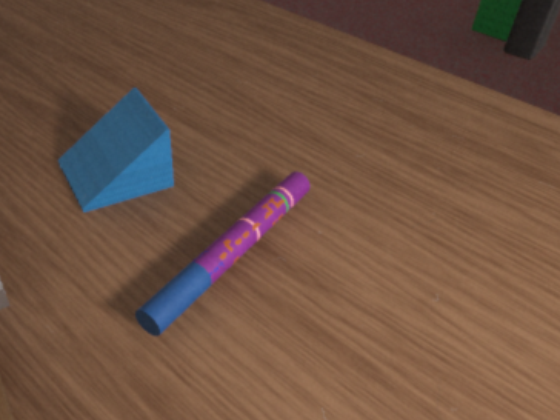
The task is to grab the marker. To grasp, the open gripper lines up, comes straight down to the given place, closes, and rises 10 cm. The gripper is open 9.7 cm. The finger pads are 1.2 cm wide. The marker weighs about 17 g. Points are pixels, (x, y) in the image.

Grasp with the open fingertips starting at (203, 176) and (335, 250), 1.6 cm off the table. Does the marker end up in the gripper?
No
